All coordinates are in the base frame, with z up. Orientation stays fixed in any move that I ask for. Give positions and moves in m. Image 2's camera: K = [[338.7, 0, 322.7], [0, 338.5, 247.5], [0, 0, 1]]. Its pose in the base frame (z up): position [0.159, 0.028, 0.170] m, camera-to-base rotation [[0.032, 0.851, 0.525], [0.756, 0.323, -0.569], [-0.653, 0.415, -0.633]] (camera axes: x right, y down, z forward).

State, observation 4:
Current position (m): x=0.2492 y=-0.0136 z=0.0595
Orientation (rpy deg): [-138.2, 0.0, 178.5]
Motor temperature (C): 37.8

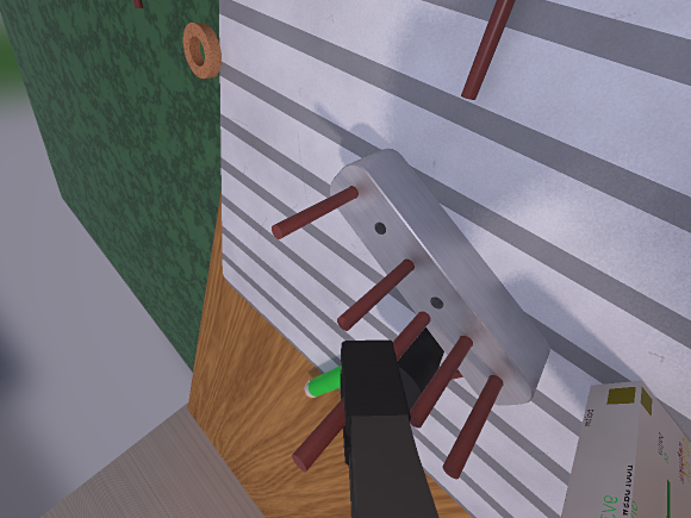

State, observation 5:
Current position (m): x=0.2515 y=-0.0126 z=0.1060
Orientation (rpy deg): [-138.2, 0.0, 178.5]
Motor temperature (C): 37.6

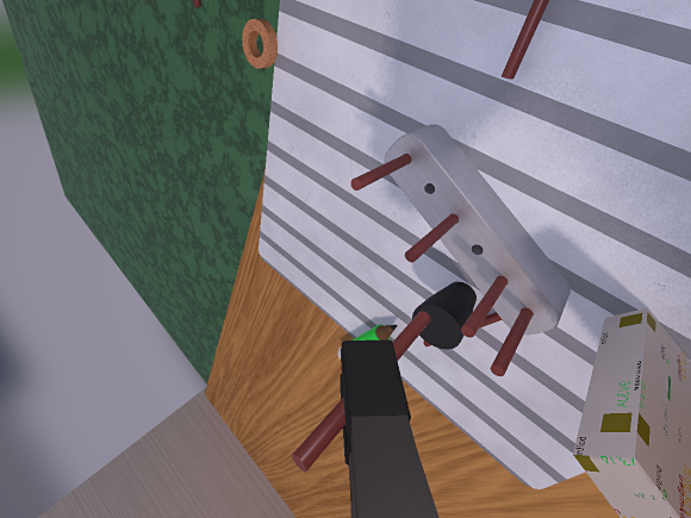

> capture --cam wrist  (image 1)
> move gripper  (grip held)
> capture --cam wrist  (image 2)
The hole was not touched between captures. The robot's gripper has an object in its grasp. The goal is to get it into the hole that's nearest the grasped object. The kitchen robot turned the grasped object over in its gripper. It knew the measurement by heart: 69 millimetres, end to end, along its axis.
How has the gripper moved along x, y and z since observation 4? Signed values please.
x=0.0023 y=0.0010 z=0.0465

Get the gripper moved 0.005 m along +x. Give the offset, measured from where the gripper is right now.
x=0.0050 y=0.0000 z=0.0000

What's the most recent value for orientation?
[-138.2, 0.0, 178.5]
